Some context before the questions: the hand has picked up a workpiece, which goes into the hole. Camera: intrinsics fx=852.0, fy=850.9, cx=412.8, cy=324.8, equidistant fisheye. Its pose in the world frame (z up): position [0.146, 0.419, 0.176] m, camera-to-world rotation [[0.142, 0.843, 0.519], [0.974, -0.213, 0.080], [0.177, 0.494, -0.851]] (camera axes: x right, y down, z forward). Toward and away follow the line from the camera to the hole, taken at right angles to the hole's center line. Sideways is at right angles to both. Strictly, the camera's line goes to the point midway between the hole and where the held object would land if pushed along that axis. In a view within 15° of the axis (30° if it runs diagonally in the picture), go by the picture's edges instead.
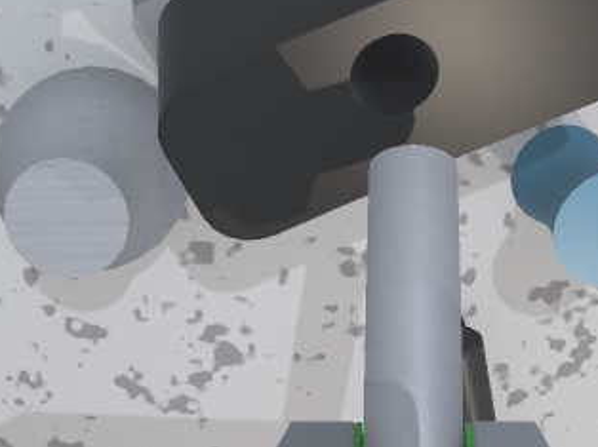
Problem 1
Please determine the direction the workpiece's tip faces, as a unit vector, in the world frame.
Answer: [-0.61, 0.23, -0.76]
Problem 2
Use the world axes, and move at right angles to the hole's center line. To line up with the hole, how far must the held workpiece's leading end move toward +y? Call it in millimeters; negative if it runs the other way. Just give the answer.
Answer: 0.8
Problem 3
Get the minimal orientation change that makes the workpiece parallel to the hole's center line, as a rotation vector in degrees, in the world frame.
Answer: [-16, -25, 5]
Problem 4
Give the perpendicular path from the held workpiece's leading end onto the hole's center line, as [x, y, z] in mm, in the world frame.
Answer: [-10.9, 0.8, 2.5]
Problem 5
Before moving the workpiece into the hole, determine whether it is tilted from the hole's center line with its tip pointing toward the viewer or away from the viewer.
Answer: toward
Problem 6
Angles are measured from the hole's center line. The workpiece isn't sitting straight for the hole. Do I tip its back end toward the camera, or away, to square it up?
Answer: Toward
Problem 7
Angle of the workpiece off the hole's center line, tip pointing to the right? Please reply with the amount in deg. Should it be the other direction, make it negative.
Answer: 22.6
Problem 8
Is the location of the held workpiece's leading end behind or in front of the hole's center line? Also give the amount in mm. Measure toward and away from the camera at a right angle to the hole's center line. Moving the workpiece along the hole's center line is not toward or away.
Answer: 10.4 mm behind
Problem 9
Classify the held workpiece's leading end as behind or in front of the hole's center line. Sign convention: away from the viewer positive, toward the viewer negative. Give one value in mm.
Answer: 10.4
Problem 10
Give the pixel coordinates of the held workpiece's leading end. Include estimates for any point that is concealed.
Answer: [413, 168]
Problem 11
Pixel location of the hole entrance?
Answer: [394, 75]
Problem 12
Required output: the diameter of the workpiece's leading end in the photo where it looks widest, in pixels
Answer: 88
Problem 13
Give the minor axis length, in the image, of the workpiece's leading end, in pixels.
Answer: 45
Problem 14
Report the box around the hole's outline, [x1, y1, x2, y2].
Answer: [349, 33, 438, 115]
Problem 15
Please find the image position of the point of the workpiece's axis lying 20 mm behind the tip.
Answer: [413, 288]
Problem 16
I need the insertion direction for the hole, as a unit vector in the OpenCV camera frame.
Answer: [-0.25, -0.66, 0.70]
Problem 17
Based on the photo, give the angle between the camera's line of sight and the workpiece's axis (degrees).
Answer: 59.4
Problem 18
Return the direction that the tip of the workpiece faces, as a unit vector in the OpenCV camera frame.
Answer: [0.00, -0.94, 0.34]
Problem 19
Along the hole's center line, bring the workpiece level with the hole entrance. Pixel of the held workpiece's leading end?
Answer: [397, 136]
